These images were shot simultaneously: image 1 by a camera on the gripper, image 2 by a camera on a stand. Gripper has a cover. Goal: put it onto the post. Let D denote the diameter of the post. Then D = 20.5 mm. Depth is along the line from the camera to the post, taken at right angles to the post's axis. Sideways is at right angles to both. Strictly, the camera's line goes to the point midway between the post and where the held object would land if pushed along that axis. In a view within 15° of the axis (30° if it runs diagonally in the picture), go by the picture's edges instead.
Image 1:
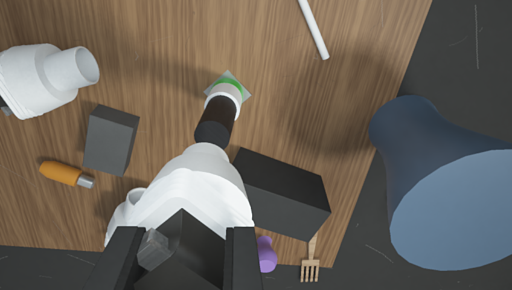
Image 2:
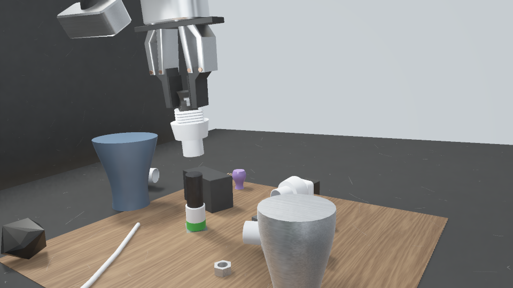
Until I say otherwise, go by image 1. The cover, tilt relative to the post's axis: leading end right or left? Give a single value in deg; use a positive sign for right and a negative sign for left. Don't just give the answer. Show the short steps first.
Leading end at [204, 163]
50 mm back along its center line: [192, 234]
If it were straight, that would be at [180, 235]
The difference has a component of 11.3 px right
At about 2.69 px/mm, that's 11.3 / 2.69 = 4.2 mm
Its tail end leans asin(4.2 / 50) = 5° that way, so its leading end points left
Answer: -5
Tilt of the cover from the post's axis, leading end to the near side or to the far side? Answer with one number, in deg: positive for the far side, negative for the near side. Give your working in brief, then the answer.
If it were straight, the cover would be seen about 34° from end-on
It's seen about 33° from end-on
Its tail end leans 34 - 33 = 1° to the near side, so its leading end points to the far side
Answer: 1
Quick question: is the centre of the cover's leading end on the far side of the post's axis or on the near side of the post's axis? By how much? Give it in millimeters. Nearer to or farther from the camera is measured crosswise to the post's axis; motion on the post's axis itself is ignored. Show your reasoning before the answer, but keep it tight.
Image 1: leading end at [204, 163], post at [211, 137]
Image 2: leading end at [193, 154], post at [193, 174]
Let g be the gap along the axis, d the offset away from image 1's camera, and s the offset to the right in image 1
s ≈ 1.2 mm
In image 1 it looks 13.8 mm out along the axis: 0.49 g + 0.87 d - 0.01 s = 13.8
In image 2 it looks 23.8 mm out along the axis: 0.94 g + 0.19 d + 0.29 s = 23.8
Solving: g = 24.5 mm, d = 2.1 mm
Answer: Far side, 2.1 mm
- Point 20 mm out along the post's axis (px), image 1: [205, 155]
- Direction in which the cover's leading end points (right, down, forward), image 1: [-0.04, -0.48, 0.87]
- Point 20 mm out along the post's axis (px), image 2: [193, 158]
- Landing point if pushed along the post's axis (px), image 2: [194, 173]
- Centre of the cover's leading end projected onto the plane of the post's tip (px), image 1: [212, 140]
